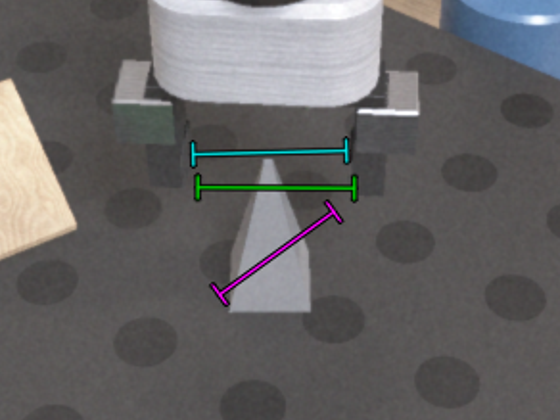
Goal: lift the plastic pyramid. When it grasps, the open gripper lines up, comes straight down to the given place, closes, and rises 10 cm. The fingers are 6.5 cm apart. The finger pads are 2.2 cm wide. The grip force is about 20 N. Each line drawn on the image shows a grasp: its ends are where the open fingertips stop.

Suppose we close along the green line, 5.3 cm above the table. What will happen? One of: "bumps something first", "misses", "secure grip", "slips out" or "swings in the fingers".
secure grip
